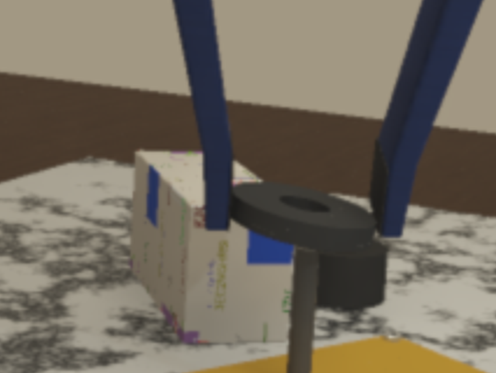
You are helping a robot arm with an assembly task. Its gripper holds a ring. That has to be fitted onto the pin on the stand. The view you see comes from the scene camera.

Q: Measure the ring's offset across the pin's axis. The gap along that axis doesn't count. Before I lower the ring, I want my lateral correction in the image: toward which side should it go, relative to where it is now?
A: The right.

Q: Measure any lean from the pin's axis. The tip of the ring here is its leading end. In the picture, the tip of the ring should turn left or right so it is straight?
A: right

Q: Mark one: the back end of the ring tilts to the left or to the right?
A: right

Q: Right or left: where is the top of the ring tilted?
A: right
